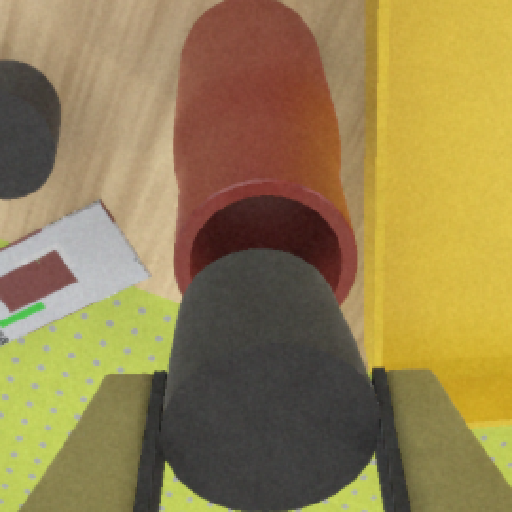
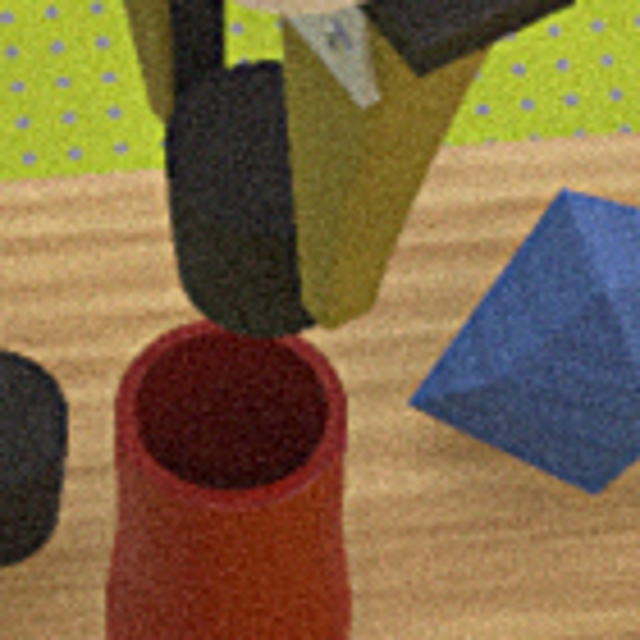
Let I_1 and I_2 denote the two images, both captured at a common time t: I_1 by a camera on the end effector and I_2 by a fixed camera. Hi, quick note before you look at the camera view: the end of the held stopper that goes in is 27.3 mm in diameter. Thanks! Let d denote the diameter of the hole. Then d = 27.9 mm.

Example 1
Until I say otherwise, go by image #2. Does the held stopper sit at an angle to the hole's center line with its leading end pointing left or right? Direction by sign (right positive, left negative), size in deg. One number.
-1
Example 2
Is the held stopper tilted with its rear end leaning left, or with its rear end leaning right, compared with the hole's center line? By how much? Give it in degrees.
right, 1 deg
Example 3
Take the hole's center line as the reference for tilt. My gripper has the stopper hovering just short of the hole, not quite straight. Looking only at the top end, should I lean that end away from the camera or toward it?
Away from the camera.
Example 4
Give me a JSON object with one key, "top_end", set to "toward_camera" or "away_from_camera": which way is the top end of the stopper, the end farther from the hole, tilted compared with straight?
{"top_end": "toward_camera"}
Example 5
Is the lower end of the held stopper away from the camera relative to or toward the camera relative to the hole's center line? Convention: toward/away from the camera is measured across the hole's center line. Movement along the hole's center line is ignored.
away
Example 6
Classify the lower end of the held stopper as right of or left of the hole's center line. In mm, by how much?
right, 4 mm
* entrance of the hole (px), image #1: [266, 266]
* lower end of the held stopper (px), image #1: [258, 320]
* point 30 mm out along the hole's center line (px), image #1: [273, 363]
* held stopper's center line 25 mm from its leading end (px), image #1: [270, 423]
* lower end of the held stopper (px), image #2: [265, 264]
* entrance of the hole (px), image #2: [231, 409]
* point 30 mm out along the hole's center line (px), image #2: [232, 285]
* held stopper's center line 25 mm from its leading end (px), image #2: [272, 157]
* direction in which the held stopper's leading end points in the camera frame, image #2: [-0.08, 0.53, 0.84]
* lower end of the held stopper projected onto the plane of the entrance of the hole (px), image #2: [262, 379]
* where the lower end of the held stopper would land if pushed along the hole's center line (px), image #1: [253, 234]
